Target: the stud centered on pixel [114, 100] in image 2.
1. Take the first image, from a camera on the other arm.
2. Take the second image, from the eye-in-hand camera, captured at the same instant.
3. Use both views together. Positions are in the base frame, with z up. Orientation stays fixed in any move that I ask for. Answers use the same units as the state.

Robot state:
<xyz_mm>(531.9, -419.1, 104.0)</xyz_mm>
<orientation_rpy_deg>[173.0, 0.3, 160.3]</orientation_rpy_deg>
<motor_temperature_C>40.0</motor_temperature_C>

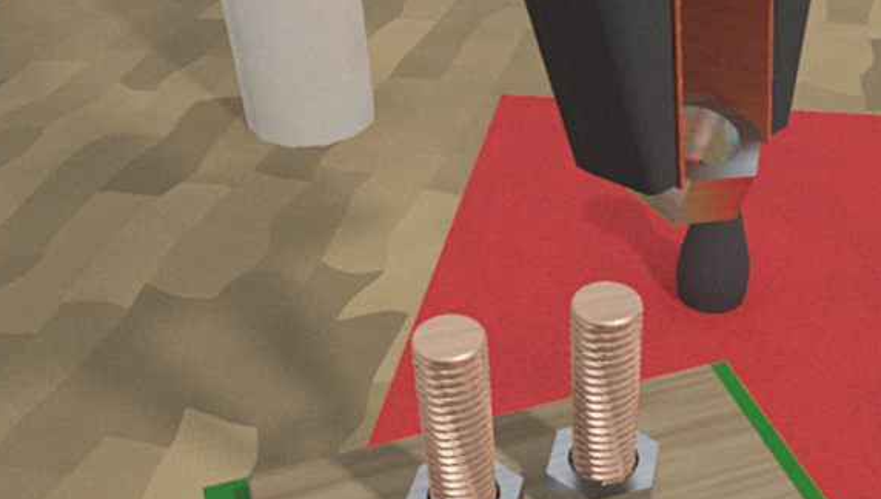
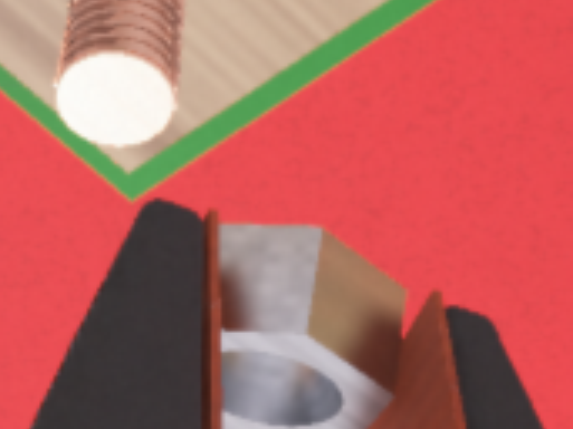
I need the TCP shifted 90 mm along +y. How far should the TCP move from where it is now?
(0.0, 90.0, 0.0)
